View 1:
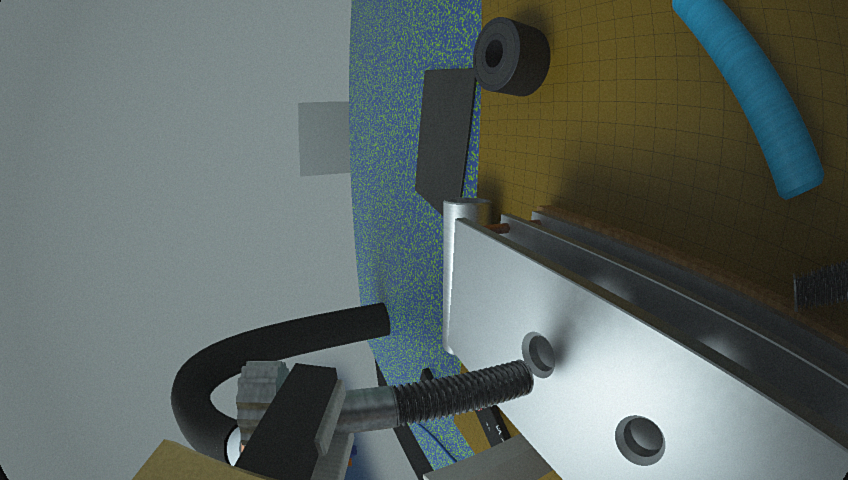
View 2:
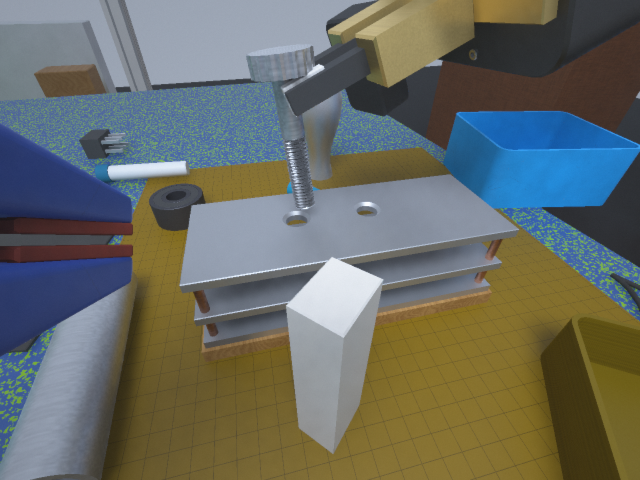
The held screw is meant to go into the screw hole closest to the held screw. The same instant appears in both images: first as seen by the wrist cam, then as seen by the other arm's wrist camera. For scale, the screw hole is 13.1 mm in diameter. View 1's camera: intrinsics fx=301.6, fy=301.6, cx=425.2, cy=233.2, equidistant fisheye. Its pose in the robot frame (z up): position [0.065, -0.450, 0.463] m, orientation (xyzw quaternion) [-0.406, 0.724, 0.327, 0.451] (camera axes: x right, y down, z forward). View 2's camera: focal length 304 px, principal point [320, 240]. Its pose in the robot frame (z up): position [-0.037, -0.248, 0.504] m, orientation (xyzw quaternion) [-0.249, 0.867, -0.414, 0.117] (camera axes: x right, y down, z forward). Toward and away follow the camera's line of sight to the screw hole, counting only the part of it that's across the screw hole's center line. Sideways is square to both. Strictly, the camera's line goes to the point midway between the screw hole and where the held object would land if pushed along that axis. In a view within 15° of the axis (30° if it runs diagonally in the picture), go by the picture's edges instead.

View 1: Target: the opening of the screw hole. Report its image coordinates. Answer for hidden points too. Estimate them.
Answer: [537, 355]
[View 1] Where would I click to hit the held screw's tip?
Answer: [523, 377]
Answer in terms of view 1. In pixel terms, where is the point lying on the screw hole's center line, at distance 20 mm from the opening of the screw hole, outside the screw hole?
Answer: [487, 375]
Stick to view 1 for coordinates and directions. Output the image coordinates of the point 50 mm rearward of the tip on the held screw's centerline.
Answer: [355, 410]
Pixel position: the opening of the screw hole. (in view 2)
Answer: [296, 218]
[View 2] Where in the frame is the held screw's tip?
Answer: [304, 204]
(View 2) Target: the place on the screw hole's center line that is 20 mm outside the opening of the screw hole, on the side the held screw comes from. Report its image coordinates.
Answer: [294, 189]
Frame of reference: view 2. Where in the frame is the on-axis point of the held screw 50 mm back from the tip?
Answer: [290, 114]
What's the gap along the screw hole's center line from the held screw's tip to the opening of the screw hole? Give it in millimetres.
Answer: 9.9 mm
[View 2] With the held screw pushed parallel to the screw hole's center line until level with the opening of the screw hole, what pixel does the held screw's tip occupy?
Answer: [305, 218]
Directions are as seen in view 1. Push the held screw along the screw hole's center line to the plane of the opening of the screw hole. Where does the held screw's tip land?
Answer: [546, 366]
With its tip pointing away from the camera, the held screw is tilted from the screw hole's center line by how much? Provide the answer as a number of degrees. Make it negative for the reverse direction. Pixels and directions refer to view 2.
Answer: -2
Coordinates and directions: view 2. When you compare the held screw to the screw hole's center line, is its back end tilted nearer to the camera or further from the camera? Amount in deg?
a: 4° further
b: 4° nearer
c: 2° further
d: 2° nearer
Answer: c
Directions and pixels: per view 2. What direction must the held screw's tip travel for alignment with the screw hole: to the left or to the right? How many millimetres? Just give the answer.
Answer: Left, 5.2 mm
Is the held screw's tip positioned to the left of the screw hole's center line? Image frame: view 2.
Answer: No
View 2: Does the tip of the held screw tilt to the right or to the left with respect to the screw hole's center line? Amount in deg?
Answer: Right, 6°
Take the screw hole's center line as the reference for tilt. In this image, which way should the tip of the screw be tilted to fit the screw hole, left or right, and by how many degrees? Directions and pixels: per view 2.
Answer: Left, 6 degrees
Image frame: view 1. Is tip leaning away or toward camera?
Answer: toward
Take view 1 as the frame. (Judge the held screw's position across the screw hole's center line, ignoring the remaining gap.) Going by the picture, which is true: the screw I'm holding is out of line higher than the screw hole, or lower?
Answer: lower
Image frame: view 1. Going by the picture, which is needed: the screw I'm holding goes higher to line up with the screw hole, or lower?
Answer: higher
